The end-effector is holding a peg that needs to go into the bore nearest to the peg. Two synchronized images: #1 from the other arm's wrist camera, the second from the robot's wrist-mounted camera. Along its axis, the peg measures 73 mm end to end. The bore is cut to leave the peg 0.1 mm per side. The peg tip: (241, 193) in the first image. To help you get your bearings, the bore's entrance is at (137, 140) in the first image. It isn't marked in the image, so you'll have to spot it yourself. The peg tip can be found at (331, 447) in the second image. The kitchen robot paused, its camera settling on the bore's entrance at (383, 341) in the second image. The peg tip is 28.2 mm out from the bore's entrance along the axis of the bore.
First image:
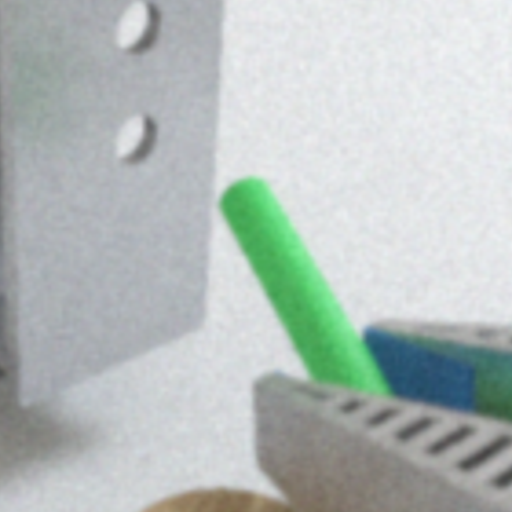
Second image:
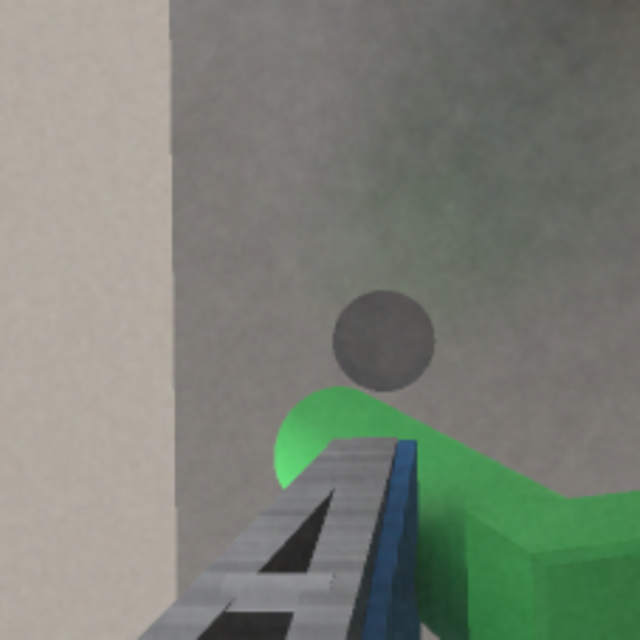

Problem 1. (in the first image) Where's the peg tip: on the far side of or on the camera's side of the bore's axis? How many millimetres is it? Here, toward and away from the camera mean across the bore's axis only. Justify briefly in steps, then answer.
The first image: tip at (241, 193), bore at (137, 140)
The second image: tip at (331, 447), bore at (383, 341)
Let g be the gap along the axis, d the offset away from the first image's camera, and s the offset downward in the first image
s ≈ -0.4 mm
In the first image it looks 21.2 mm out along the axis: 0.72 g + 0.69 d = 21.2
In the second image it looks -1.2 mm across the axis (right is positive): -0.96 d + 0.27 s = -1.2
Solving: g = 28.4 mm, d = 1.1 mm
=> Far side, 1.1 mm
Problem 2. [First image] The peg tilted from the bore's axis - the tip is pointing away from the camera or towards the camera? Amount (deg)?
Away, 10 degrees
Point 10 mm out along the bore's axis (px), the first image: (171, 158)
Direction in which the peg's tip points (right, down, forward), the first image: [-0.25, -0.71, 0.66]
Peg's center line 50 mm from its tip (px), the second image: (515, 578)
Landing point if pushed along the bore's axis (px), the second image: (372, 338)
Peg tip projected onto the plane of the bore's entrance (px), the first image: (142, 140)
